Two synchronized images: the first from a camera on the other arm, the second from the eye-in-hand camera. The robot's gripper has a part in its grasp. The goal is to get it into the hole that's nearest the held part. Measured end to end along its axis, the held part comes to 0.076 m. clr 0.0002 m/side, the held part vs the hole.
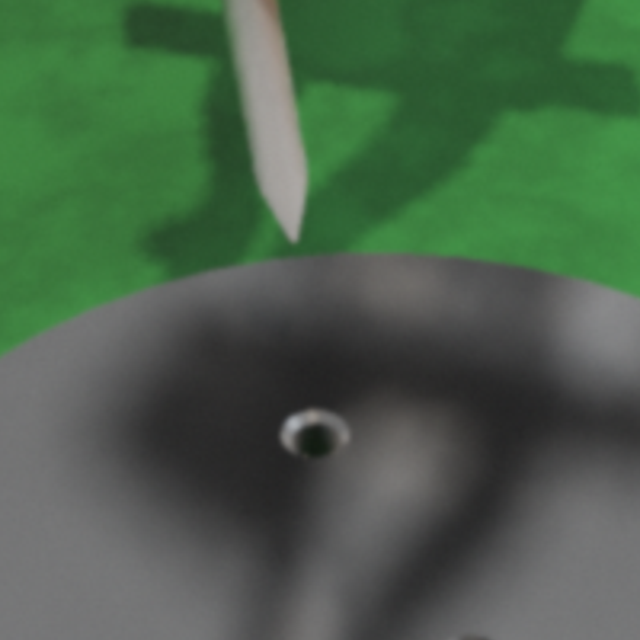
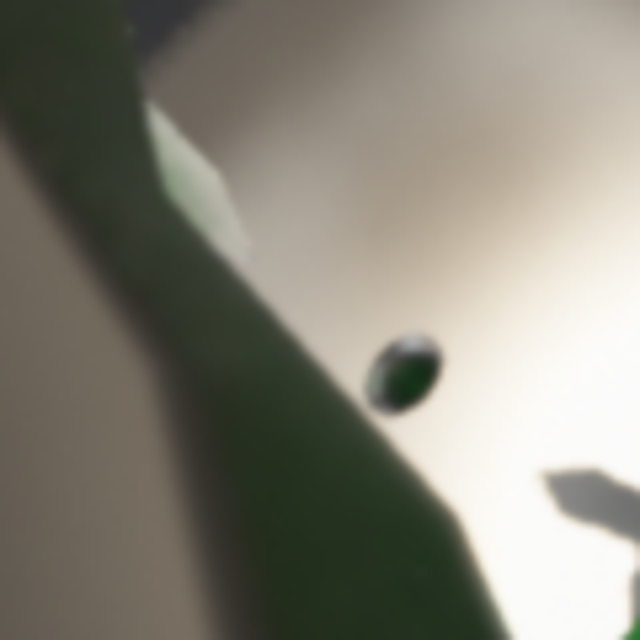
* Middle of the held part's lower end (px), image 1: (293, 238)
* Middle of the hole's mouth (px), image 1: (315, 434)
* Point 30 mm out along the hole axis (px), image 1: (306, 228)
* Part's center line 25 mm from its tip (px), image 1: (255, 38)
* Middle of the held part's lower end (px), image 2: (247, 257)
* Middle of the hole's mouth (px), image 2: (403, 375)
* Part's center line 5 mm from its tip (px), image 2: (210, 221)
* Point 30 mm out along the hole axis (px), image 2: (176, 214)
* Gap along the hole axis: 25.6 mm
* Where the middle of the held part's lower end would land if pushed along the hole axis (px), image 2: (437, 391)
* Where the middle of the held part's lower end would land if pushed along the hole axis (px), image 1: (302, 411)
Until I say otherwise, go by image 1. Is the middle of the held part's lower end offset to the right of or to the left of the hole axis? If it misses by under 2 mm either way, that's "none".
none
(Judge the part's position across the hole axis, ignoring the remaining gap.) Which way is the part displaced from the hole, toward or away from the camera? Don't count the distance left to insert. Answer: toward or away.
away
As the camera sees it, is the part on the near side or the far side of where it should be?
the far side
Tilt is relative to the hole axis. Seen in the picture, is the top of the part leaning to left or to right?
left
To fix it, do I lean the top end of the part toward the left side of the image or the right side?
Right side
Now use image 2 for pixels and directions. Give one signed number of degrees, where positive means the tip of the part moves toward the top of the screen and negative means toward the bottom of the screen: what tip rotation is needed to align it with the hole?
6
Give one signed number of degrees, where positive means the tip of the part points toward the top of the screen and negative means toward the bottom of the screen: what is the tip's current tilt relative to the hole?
-6
